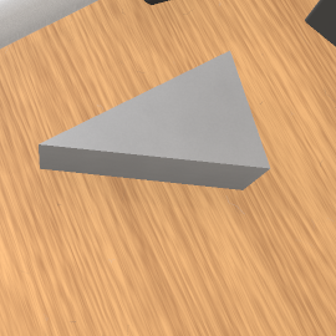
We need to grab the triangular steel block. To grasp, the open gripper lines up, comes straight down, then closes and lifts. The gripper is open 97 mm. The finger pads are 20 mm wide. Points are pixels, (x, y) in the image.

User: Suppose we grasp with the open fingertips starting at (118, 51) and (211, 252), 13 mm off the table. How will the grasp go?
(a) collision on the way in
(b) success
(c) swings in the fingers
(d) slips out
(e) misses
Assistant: b
